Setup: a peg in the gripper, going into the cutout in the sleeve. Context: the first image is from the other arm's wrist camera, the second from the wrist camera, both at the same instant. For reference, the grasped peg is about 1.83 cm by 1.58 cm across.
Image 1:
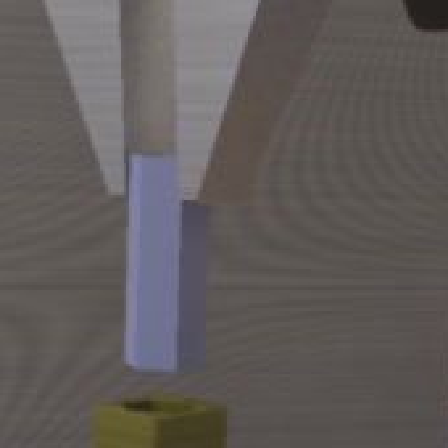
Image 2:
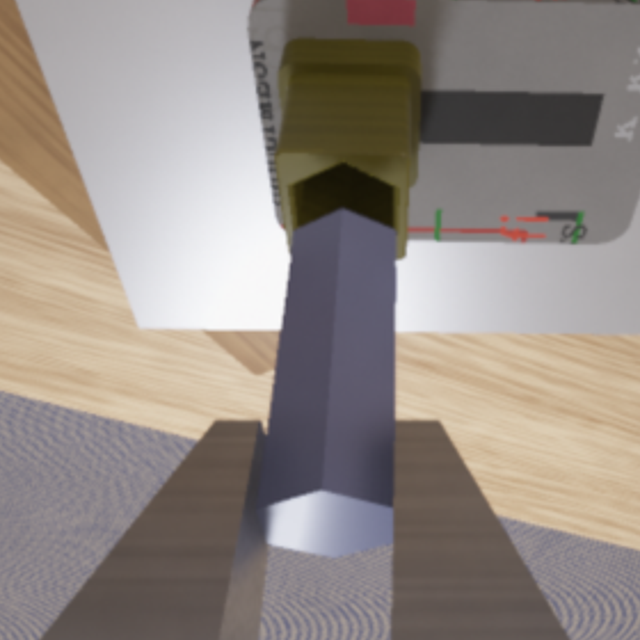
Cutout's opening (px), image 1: [161, 404]
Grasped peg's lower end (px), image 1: [164, 364]
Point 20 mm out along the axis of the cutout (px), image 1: [164, 316]
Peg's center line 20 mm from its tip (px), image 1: [167, 274]
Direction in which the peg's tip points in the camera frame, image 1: [-0.03, 0.97, 0.24]
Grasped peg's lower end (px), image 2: [346, 251]
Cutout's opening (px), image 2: [344, 210]
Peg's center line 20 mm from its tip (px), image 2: [339, 353]
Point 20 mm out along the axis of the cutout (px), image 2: [337, 301]
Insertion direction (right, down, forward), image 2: [0.00, -0.75, 0.66]
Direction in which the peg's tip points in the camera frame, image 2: [-0.01, -0.76, 0.65]
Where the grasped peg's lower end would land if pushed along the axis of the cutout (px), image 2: [349, 211]
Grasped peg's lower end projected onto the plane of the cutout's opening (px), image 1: [162, 405]
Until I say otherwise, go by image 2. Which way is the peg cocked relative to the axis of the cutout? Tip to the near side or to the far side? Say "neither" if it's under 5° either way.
neither
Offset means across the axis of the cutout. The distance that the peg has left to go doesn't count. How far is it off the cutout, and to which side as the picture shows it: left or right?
1 mm to the right
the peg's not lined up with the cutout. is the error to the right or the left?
to the right
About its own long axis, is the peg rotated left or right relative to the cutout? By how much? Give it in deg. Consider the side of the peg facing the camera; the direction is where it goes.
1° left
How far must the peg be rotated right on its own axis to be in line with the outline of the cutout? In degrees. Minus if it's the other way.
1
